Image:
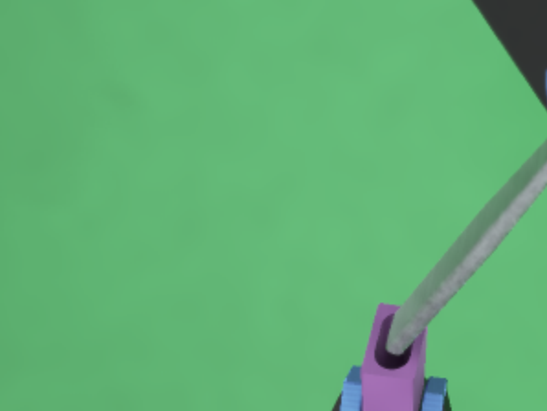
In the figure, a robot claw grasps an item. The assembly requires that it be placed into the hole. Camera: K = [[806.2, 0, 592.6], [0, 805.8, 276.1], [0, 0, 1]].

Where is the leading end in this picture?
(393, 339)
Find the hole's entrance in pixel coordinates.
(395, 340)
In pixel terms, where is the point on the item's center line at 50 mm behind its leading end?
(485, 232)
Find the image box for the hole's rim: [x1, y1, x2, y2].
[374, 312, 416, 369]
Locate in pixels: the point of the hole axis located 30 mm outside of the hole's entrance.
(396, 266)
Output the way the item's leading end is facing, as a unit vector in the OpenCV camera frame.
[-0.54, 0.49, 0.68]
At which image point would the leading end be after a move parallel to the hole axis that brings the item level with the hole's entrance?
(392, 345)
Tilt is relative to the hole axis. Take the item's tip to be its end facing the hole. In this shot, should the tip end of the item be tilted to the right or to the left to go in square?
It should be tilted to the right.
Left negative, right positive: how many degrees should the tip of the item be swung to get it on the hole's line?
21.2°
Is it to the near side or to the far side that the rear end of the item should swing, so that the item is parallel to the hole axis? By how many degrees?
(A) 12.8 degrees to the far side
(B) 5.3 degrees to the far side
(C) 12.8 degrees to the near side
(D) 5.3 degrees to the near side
B
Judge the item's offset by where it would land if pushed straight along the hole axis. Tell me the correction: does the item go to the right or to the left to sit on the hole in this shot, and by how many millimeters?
To the right, 1 millimeter
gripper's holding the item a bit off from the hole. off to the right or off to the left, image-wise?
to the left
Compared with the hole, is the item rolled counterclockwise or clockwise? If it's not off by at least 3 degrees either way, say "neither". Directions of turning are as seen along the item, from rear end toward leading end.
neither
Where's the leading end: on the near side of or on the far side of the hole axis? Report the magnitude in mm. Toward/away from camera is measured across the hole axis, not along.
near side, 2 mm
